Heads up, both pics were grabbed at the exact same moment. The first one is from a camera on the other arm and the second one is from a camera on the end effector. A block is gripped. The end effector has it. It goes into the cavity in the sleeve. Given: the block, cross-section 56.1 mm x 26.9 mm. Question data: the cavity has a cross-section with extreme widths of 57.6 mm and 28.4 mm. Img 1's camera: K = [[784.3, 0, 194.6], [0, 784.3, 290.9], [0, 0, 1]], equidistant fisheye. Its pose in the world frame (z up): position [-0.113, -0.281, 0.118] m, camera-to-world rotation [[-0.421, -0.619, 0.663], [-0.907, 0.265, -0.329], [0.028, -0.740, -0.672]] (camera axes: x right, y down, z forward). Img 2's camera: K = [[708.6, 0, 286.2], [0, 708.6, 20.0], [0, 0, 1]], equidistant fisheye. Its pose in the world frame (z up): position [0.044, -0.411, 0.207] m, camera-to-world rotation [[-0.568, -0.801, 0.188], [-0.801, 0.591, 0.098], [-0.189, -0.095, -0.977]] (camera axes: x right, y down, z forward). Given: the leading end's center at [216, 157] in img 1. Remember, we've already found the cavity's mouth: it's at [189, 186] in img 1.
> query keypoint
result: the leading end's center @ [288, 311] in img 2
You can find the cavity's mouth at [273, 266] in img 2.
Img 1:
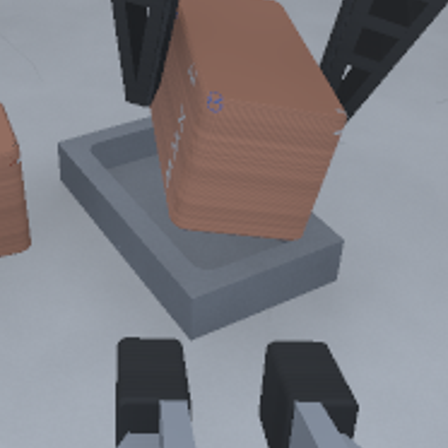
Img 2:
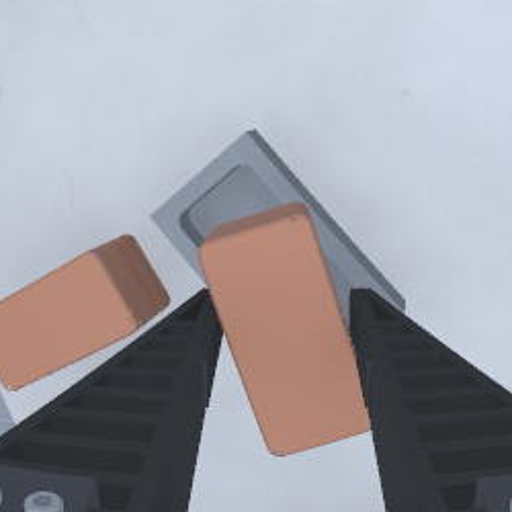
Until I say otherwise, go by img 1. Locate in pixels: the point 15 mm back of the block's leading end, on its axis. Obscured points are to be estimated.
[233, 97]
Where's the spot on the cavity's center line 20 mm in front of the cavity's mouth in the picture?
[191, 113]
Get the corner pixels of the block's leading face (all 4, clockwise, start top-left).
[148, 90], [248, 104], [300, 241], [174, 229]
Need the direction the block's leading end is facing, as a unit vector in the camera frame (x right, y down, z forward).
[-0.22, 0.73, 0.64]
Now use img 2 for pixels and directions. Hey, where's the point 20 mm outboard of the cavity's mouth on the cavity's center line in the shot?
[257, 284]
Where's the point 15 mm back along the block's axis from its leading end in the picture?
[289, 326]
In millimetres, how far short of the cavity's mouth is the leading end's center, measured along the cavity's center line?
14.6 mm
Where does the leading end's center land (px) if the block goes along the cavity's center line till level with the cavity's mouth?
[298, 296]
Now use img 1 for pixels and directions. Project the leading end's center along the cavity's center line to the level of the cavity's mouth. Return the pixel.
[213, 210]
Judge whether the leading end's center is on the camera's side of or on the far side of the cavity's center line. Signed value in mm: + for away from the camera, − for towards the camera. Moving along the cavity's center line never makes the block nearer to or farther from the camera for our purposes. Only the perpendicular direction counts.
-9.6
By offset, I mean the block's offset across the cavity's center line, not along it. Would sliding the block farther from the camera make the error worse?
No
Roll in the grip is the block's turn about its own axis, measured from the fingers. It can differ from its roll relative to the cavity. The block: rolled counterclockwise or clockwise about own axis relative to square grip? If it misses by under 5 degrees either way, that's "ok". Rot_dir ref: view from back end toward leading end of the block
counterclockwise
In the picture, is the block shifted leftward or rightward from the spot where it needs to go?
It's shifted rightward.
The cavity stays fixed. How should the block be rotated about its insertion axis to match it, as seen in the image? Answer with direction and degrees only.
counterclockwise 23 degrees
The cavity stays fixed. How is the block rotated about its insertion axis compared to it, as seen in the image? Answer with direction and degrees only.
clockwise 23 degrees
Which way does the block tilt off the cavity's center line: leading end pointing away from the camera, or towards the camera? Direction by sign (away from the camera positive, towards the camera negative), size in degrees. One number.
-1
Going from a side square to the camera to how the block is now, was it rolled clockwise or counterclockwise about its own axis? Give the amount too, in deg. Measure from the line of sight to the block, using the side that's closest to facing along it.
17 degrees counterclockwise
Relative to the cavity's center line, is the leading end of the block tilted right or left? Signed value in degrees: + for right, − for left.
-11
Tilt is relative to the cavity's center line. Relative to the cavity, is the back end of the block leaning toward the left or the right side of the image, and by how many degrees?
Toward the right side, 11 degrees
